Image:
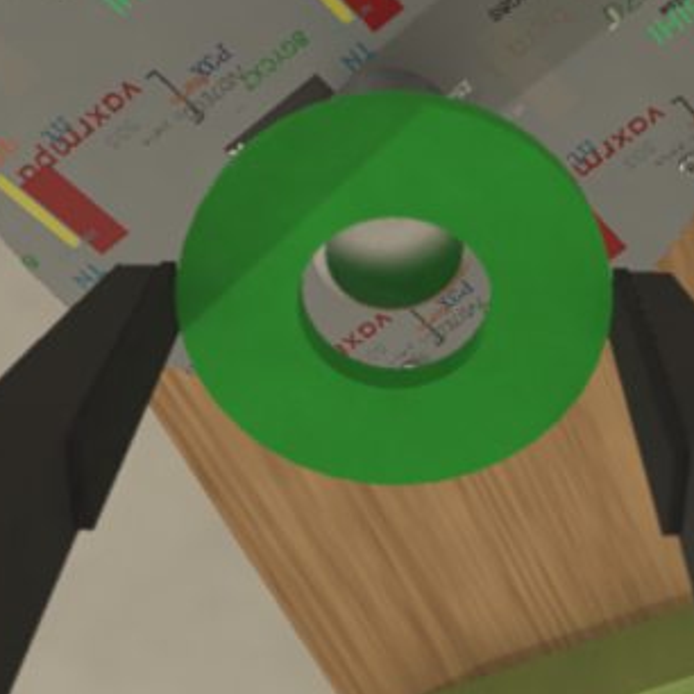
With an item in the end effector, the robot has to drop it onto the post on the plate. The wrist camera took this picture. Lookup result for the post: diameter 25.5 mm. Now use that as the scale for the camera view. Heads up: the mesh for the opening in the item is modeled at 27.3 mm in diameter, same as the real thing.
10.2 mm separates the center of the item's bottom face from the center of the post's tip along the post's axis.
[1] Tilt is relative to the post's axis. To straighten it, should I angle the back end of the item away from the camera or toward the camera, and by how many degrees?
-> Away from the camera, 4 degrees

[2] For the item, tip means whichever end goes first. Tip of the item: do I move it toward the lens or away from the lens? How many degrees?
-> Toward the lens, 4°

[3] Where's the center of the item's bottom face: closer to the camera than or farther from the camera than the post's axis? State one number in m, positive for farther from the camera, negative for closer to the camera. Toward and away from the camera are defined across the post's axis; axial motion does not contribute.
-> -0.001

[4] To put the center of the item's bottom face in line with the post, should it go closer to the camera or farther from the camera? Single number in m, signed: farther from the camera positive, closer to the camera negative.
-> 0.001

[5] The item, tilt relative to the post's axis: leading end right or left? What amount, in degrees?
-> 4° right

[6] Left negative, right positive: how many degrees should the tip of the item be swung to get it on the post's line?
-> -4°
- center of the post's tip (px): (394, 251)
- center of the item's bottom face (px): (396, 287)
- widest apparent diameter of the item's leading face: 421 px
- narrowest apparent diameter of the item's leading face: 370 px
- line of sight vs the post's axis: 34°
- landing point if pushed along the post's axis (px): (394, 246)
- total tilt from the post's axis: 6°
